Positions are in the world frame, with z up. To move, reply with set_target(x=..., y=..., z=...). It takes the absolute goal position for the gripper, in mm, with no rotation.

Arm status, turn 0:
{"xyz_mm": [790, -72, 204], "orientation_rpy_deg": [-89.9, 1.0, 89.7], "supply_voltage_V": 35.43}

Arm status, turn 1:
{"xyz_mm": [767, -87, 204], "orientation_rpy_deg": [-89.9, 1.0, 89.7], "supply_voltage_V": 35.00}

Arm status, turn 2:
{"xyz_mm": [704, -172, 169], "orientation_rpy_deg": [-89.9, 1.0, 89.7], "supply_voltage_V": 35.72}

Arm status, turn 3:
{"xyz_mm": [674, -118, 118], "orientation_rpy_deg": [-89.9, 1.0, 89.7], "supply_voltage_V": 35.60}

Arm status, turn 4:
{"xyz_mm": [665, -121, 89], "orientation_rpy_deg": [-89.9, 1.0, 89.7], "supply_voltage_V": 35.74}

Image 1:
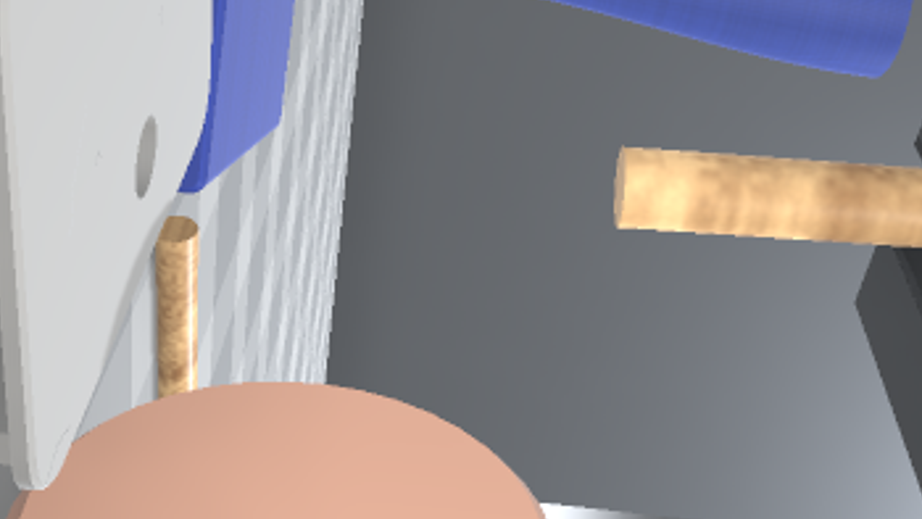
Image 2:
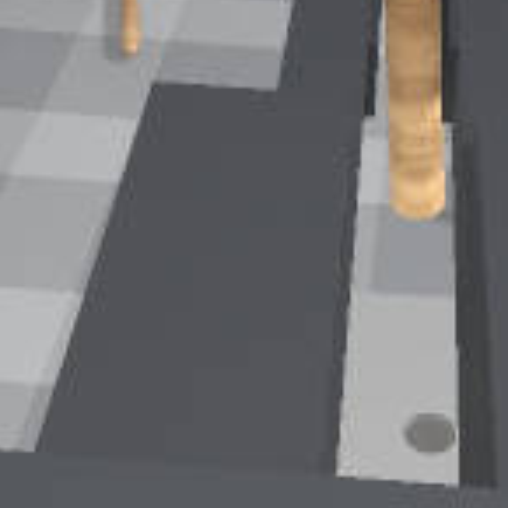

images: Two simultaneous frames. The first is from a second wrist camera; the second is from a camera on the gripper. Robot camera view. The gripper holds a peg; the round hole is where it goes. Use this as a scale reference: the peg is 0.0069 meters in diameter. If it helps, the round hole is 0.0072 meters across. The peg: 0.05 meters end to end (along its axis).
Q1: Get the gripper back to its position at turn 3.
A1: set_target(x=674, y=-118, z=118)
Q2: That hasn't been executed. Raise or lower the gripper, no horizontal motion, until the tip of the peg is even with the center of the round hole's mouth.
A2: set_target(x=665, y=-121, z=49)
